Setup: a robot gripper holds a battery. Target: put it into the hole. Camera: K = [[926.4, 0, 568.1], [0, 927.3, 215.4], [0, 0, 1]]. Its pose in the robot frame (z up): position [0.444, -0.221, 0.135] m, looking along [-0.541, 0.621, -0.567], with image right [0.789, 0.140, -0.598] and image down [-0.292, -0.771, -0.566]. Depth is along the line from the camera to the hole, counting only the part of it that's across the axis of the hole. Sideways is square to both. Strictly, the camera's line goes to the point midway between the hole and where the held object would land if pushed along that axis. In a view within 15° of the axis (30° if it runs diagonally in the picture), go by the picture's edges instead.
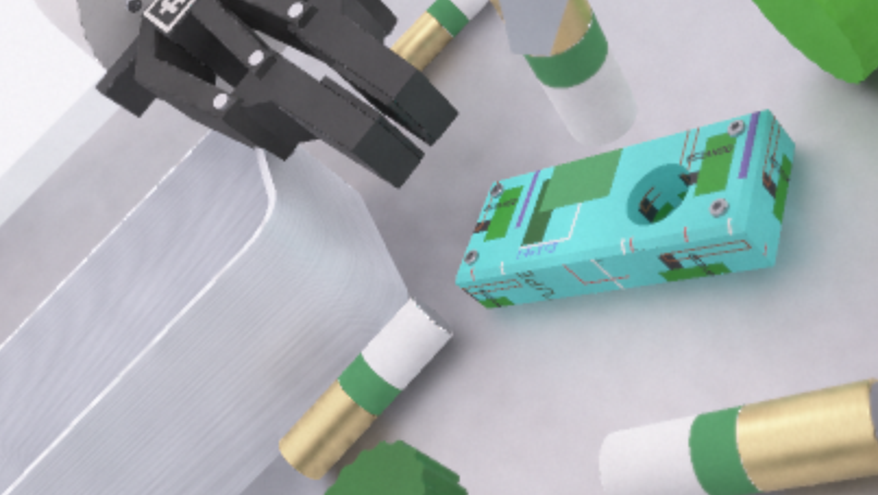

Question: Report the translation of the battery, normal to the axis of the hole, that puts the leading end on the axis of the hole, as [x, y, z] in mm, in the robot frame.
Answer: [-3.4, 0.4, 0.0]

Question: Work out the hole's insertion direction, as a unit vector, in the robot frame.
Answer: [0.00, 0.00, -1.00]

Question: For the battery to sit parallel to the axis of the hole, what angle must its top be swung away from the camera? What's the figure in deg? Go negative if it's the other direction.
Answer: 19

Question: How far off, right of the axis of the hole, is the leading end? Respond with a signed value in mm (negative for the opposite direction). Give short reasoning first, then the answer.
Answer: Leading end at (602, 116), hole at (657, 193)
Gap along the axis ≈ 24.9 mm
Pushed straight in, it lands at (670, 190)
Its miss has a component of 12.2 px right
Scale that way ≈ 4.73 px/mm
Offset = 12.2 / 4.73 = 2.6 mm
=> 2.6

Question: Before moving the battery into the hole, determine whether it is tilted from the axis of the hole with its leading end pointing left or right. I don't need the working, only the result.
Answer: left

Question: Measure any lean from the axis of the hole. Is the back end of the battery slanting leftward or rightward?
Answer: It slants rightward.
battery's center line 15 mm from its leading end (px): (577, 69)
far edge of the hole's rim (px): (642, 177)
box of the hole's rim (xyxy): [626, 163, 690, 225]
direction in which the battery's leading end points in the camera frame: [0.34, 0.49, 0.80]
